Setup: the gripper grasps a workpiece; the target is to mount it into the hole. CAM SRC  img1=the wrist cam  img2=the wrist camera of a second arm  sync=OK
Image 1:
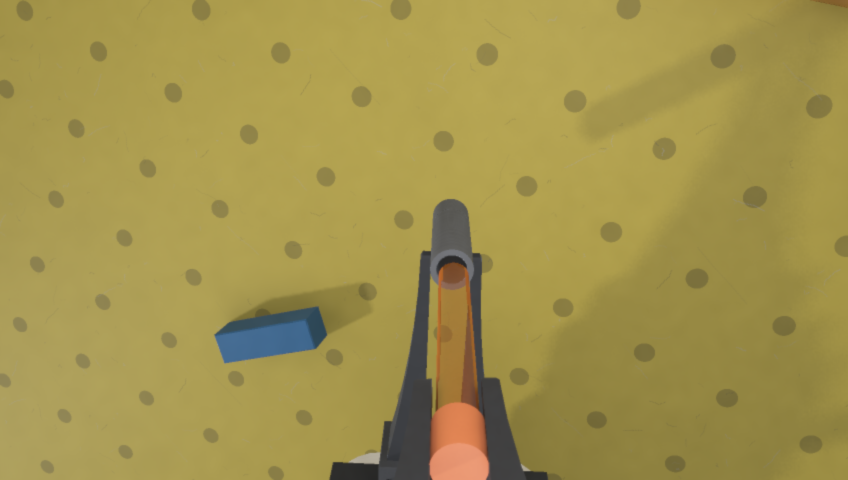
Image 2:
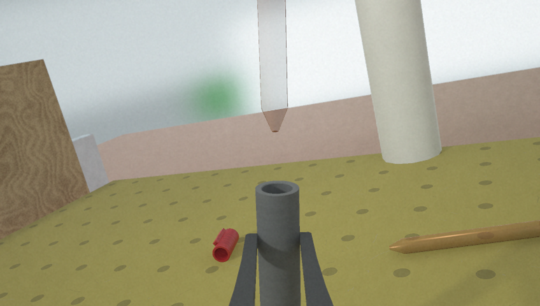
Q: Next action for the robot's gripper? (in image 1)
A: Shift the workpiece 8.5 mm away from the viewer. Then guide it straight in.
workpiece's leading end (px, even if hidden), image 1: [453, 266]
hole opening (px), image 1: [451, 269]
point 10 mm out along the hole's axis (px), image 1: [452, 281]
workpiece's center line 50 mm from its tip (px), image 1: [455, 341]
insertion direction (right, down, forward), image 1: [0.03, -0.34, 0.94]
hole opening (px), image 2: [277, 187]
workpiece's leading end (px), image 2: [275, 131]
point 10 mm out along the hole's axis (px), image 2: [276, 159]
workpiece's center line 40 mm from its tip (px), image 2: [271, 11]
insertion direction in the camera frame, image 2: [0.03, 0.96, 0.27]
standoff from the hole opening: 17.8 mm
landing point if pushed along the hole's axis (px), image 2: [276, 179]
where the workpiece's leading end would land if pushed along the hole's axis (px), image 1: [452, 246]

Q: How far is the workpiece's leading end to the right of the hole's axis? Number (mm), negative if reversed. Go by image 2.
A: -0.1
